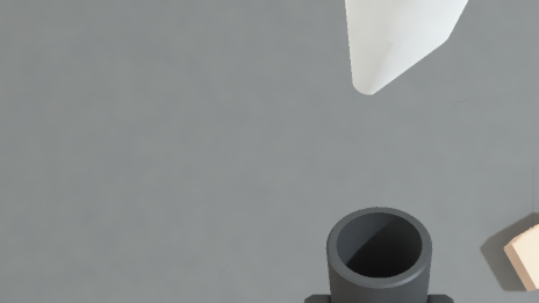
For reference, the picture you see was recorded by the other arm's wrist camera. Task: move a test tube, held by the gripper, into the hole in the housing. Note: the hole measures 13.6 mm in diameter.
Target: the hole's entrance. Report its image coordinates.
(379, 244)

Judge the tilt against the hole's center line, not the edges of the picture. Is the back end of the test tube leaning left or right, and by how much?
Right, 20°

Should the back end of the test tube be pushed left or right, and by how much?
Left, 20°

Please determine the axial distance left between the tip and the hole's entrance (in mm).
29

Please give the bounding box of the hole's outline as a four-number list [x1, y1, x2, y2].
[336, 212, 422, 278]

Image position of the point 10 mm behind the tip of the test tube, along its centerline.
(395, 14)

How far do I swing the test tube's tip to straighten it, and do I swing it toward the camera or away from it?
4°, toward the camera

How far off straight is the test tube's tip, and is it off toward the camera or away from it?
4°, away from the camera

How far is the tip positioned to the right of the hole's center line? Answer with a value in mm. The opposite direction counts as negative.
-2

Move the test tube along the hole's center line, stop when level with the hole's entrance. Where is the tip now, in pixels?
(367, 245)

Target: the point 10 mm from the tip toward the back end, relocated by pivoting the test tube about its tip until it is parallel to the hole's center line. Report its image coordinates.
(363, 5)

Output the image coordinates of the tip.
(364, 85)

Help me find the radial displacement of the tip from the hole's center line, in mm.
2
